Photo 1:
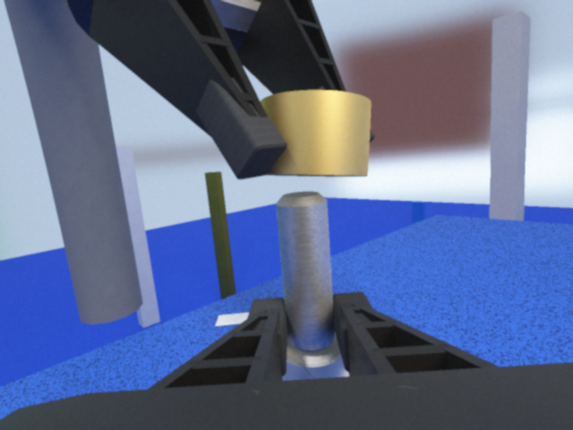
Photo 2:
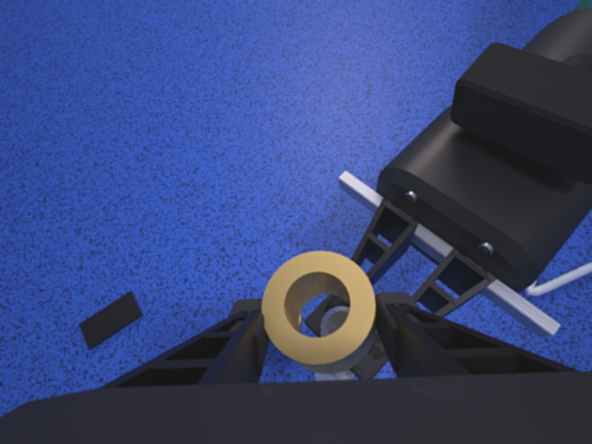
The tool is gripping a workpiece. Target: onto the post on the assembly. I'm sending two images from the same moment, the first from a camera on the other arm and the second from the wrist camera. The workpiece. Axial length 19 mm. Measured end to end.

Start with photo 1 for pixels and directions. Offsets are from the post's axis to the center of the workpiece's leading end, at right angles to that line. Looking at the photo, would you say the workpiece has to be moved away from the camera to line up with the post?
No

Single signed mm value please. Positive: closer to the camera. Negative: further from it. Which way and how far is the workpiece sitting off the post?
-3

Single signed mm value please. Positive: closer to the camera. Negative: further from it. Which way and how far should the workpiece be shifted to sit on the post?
3

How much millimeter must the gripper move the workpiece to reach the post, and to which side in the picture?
4 mm to the left

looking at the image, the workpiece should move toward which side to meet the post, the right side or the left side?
the left side

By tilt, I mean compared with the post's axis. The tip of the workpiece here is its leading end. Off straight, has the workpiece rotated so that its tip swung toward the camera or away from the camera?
Toward the camera

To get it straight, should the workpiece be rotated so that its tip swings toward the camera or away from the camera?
Away from the camera

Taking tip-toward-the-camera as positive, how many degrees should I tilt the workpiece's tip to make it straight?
-6.3 degrees

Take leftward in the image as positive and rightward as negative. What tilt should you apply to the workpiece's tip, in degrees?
-5.3°

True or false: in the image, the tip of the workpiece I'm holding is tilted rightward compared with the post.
False

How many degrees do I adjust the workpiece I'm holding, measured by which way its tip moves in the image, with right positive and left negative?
5.3°
